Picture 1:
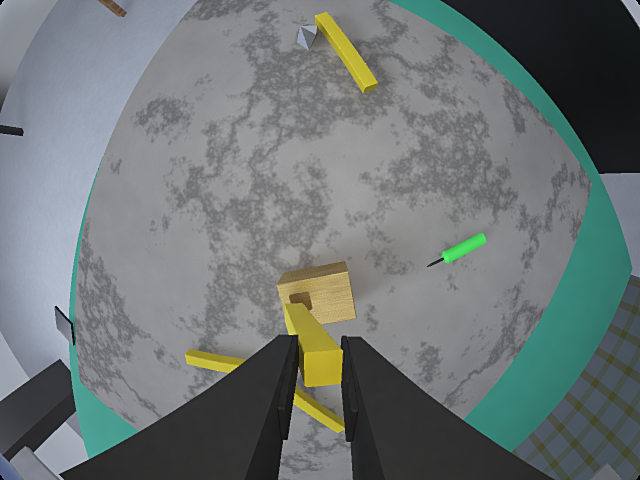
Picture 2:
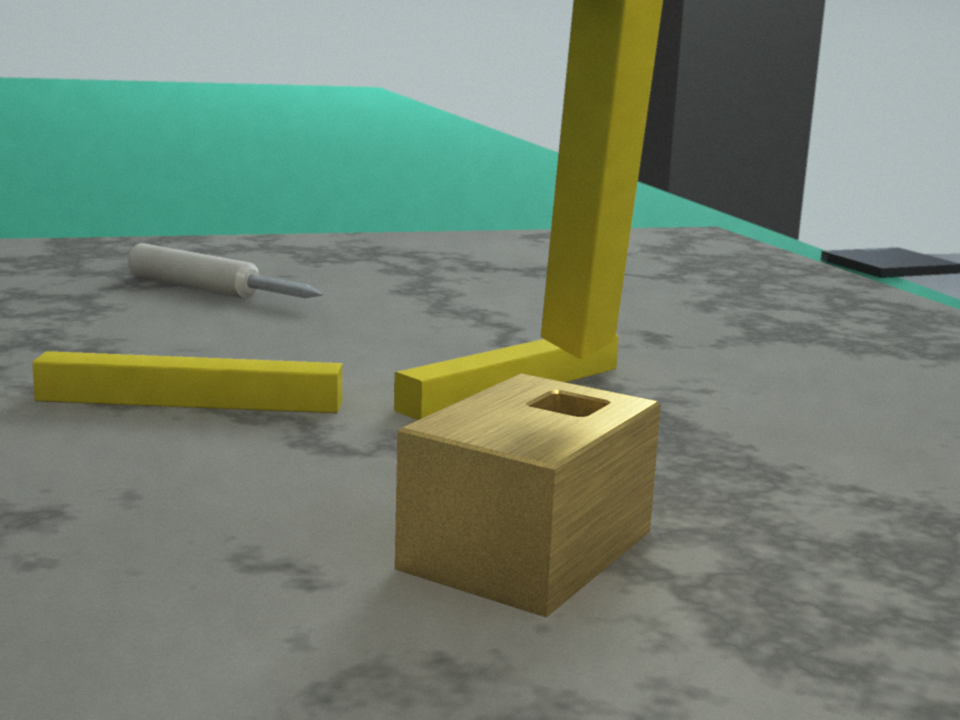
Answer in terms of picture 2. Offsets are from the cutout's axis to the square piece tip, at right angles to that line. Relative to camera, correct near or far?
Near

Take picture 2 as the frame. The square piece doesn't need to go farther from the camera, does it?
No, it doesn't.

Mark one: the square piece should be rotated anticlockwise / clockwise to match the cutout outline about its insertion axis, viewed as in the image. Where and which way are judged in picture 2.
anticlockwise

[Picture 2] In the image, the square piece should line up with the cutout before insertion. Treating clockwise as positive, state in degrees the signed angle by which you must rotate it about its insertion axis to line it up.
-13°

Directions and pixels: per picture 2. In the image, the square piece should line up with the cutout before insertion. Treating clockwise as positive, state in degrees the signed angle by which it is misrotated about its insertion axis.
+13°

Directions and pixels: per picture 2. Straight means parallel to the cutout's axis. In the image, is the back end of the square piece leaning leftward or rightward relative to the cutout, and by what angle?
Rightward, 3°

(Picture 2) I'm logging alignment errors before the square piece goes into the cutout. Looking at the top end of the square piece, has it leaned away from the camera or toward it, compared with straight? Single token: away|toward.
toward

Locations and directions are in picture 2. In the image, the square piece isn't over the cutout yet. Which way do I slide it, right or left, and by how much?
Left, 1.0 mm

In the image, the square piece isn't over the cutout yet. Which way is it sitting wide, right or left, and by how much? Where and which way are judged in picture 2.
Right, 1.0 mm

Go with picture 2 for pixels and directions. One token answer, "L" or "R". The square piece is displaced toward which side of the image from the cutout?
R
